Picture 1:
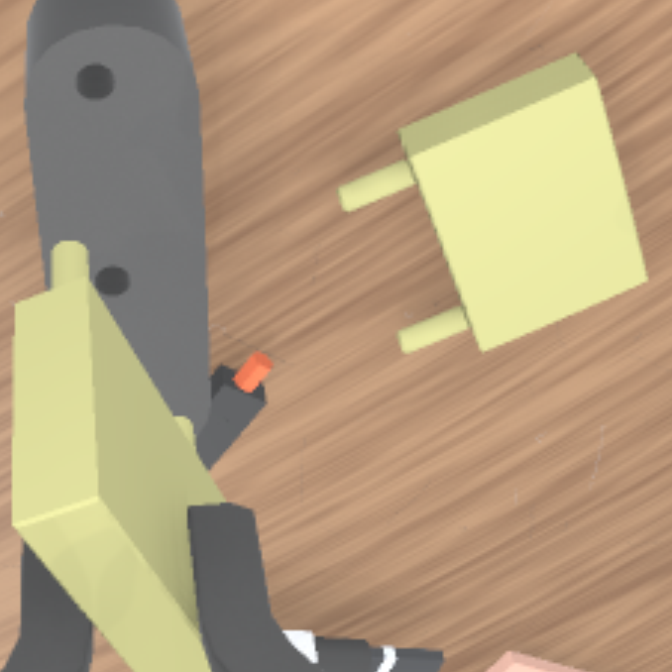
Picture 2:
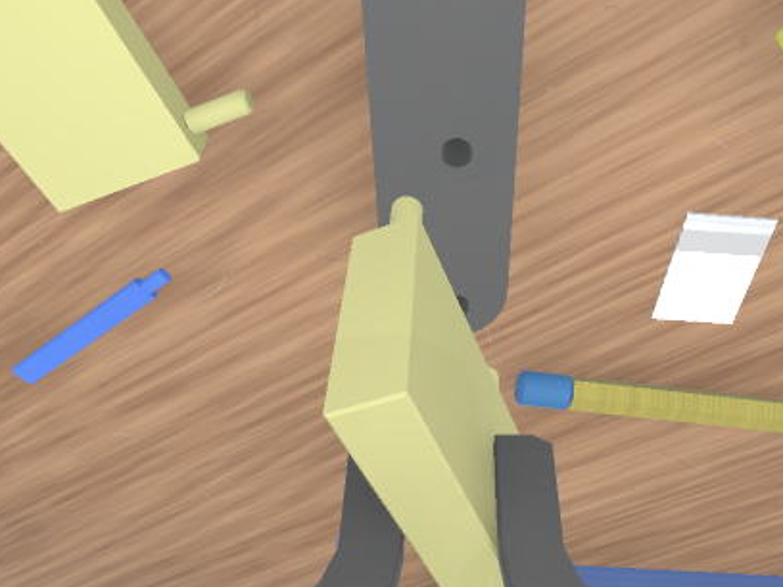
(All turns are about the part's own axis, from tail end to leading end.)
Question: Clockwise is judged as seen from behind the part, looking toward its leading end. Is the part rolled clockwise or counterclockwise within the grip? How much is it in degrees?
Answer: Counterclockwise, 21 deg
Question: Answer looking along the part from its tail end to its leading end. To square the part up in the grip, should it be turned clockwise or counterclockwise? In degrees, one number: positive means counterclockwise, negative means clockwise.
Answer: -21
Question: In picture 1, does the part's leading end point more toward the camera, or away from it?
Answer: Away
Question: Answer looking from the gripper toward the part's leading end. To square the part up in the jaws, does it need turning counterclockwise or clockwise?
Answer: Clockwise
